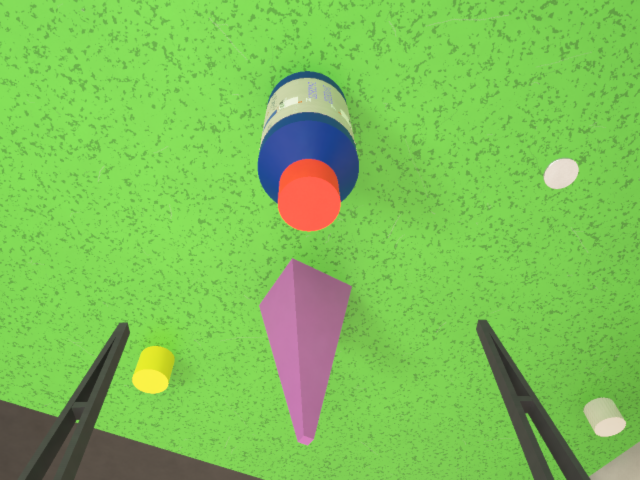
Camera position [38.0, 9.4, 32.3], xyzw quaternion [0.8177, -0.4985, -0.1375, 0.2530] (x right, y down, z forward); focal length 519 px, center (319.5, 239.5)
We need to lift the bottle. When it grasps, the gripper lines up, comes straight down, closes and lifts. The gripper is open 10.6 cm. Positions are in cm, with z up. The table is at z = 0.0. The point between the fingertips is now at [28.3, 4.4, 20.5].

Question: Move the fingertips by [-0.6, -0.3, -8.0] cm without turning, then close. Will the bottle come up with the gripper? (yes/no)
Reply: no
